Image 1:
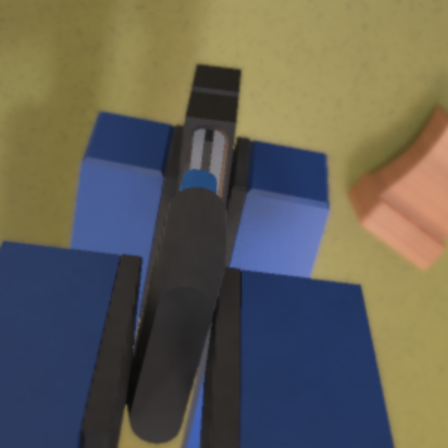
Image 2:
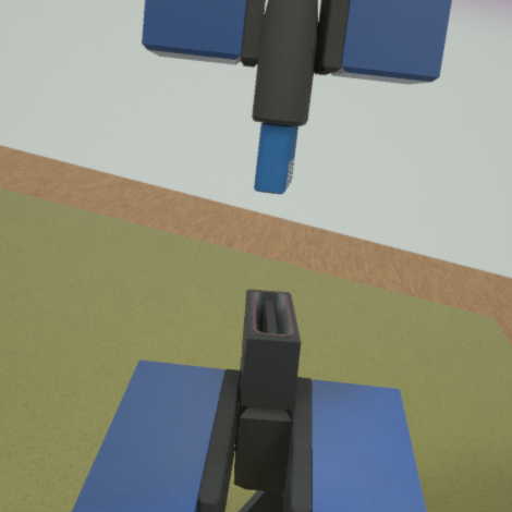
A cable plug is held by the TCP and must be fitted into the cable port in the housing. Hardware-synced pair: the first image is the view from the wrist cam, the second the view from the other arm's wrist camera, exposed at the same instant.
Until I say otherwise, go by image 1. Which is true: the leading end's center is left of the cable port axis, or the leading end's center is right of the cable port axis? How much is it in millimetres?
Left, 1.3 mm
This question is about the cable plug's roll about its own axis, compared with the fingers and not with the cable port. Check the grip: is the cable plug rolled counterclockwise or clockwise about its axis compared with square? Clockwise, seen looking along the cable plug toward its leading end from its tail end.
Clockwise
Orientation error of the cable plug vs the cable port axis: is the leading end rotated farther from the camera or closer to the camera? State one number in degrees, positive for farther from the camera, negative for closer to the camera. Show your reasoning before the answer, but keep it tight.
If it were straight, the cable plug would be seen about 30° from end-on
It's seen about 28° from end-on
Its tail end leans 30 - 28 = 2° closer to the camera, so its leading end points farther from the camera
Answer: 2
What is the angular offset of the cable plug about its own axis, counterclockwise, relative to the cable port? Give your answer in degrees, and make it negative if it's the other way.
-7
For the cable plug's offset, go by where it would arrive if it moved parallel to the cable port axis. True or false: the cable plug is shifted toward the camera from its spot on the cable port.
True
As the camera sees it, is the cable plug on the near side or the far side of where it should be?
the near side
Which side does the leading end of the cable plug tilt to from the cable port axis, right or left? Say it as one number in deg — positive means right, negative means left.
-2
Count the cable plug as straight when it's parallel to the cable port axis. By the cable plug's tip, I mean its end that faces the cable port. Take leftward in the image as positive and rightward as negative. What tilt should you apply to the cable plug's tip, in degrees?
-2°
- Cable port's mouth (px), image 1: (201, 193)
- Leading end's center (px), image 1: (184, 239)
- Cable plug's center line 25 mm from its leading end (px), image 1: (171, 354)
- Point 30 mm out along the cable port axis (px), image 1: (183, 311)
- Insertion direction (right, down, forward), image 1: [0.11, -0.39, 0.91]
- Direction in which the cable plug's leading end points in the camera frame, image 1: [0.08, -0.37, 0.93]
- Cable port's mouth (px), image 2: (271, 311)
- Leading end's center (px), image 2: (274, 186)
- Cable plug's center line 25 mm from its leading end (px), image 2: (295, 7)
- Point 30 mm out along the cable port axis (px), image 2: (290, 105)
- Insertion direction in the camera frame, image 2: [-0.08, 0.97, 0.24]
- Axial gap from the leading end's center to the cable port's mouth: 18.3 mm
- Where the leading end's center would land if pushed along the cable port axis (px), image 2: (263, 305)
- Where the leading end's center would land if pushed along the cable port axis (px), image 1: (195, 174)
